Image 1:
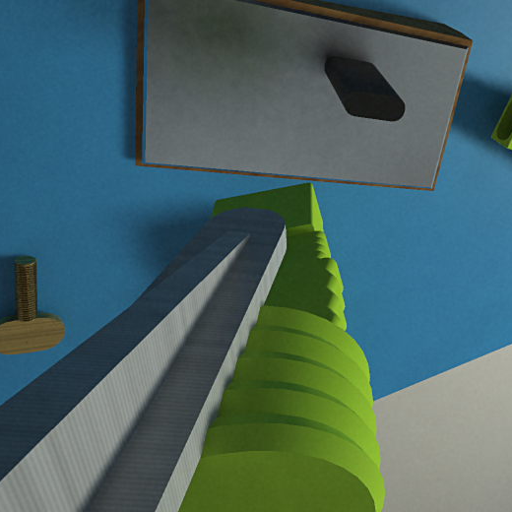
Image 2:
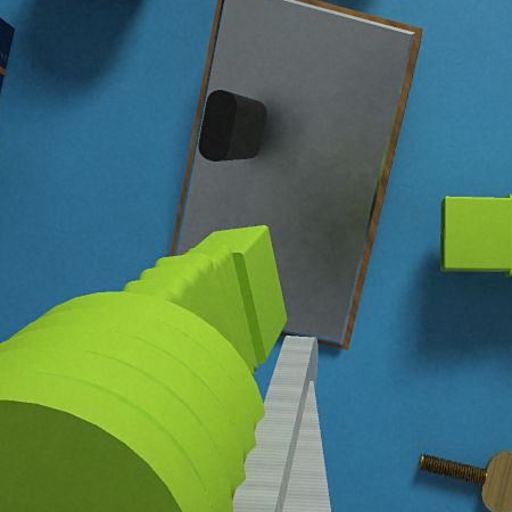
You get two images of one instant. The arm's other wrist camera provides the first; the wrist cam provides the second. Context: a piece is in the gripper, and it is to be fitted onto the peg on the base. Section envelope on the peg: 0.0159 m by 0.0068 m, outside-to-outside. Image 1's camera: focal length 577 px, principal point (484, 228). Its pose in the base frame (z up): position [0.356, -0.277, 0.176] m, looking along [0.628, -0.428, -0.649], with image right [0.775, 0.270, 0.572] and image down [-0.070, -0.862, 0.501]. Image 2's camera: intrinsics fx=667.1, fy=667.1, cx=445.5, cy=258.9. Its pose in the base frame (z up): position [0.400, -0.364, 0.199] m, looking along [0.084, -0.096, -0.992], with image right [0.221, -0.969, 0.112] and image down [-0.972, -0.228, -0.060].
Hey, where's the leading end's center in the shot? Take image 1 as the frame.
(270, 212)

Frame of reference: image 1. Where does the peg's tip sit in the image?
(375, 106)

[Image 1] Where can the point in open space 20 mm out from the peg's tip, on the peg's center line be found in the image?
(395, 136)

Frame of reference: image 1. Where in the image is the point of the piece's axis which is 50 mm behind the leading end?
(253, 376)

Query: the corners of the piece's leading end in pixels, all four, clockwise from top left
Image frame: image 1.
(213, 199), (311, 181), (323, 224), (230, 243)

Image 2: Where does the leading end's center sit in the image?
(250, 277)

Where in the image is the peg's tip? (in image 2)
(217, 126)

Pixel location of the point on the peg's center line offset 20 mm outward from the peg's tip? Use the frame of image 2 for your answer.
(188, 123)

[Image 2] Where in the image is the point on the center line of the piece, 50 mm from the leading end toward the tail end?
(147, 408)

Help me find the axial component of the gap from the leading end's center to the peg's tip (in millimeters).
26 mm

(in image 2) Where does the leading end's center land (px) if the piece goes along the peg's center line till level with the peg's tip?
(276, 255)

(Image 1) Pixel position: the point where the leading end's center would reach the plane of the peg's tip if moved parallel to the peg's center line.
(261, 162)

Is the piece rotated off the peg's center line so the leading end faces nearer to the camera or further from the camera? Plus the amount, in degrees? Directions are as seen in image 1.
Further, 3 degrees

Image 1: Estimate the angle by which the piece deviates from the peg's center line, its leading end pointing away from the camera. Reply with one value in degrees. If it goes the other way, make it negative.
3

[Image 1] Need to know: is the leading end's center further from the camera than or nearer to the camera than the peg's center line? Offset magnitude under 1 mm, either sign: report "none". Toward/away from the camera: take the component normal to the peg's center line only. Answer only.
Further

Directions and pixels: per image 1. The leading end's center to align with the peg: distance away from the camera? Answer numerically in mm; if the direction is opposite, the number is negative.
-4

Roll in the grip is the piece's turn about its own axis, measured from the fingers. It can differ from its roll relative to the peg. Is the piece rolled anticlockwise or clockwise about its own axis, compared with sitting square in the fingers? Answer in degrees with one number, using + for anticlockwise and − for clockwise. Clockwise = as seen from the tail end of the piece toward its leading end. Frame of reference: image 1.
12

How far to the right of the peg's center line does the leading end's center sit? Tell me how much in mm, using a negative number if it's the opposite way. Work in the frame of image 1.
-32

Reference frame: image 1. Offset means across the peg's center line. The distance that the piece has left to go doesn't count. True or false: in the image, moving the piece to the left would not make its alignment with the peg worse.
False

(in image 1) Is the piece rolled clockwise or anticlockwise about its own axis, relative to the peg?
Anticlockwise

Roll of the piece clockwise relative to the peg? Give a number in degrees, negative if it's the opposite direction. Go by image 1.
-21

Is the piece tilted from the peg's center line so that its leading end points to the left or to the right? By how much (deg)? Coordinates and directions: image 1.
Right, 7 degrees

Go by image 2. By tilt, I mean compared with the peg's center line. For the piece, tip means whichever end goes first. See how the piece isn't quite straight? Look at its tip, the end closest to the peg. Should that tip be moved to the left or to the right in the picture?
Left
